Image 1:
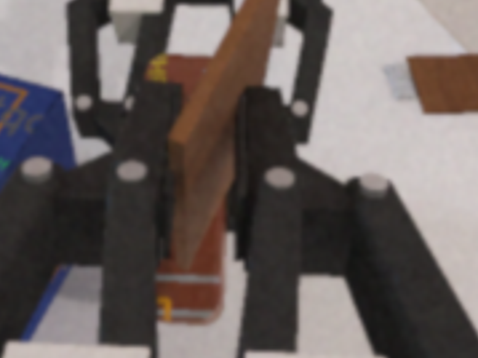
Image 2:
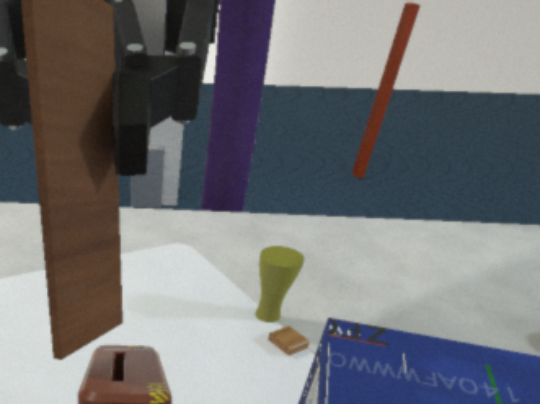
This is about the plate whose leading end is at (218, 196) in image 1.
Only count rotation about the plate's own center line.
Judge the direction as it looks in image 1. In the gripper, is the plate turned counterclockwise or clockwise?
Clockwise
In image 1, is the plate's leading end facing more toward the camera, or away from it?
Away
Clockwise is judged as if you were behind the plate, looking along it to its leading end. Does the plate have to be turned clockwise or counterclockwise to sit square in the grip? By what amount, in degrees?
23° counterclockwise
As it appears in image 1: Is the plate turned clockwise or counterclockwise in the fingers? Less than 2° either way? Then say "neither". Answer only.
Clockwise
